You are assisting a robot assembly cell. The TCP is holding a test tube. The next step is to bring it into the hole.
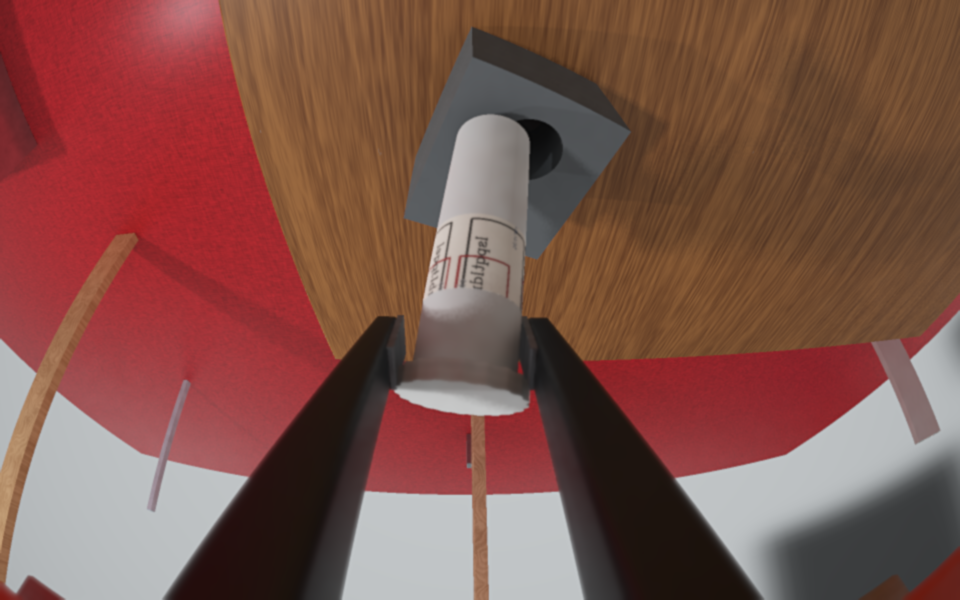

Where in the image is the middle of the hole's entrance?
(527, 150)

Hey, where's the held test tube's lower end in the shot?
(493, 141)

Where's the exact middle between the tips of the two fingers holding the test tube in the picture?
(462, 334)

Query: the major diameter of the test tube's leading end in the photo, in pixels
65 px

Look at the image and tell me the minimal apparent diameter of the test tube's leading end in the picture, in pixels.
49 px

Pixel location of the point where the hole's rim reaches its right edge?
(562, 145)

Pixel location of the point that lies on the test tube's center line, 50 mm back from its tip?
(480, 244)

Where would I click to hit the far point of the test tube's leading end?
(499, 165)

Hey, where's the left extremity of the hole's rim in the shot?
(492, 156)

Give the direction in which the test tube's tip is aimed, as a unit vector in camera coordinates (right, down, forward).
[0.10, -0.88, 0.47]

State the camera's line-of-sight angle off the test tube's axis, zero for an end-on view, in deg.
40°

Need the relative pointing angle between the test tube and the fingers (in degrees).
41°

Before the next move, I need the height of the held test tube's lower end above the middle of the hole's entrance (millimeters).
5.1 mm

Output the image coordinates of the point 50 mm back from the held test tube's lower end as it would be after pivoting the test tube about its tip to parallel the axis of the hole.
(501, 221)

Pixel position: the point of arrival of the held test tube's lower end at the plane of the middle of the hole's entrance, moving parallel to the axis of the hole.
(492, 136)

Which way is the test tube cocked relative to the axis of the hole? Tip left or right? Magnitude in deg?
Right, 9°

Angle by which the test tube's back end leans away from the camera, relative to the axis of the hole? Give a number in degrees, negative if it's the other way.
+11

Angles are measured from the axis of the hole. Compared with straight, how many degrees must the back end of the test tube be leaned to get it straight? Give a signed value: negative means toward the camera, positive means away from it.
-11°

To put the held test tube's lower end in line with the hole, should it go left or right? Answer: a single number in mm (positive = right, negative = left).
+13.0

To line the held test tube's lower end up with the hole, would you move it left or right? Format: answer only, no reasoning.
Right

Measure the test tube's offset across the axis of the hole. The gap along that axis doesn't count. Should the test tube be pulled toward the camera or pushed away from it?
pushed

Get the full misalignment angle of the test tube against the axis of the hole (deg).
14°
